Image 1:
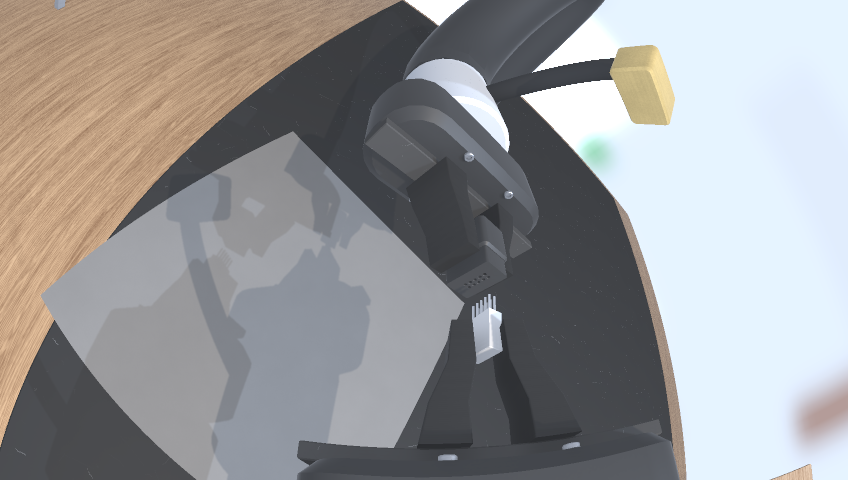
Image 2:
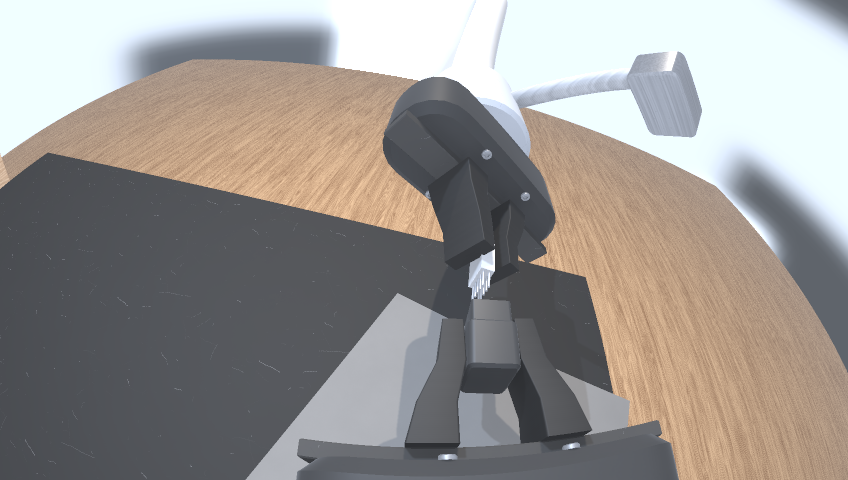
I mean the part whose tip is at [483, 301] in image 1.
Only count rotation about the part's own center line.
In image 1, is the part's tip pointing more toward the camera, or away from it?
away
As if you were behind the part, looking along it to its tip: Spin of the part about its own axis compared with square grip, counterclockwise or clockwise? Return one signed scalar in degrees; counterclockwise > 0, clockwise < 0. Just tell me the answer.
-29
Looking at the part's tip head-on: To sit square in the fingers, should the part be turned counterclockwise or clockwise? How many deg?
clockwise, 29°
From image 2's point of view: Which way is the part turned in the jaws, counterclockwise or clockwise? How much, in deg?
counterclockwise, 29°
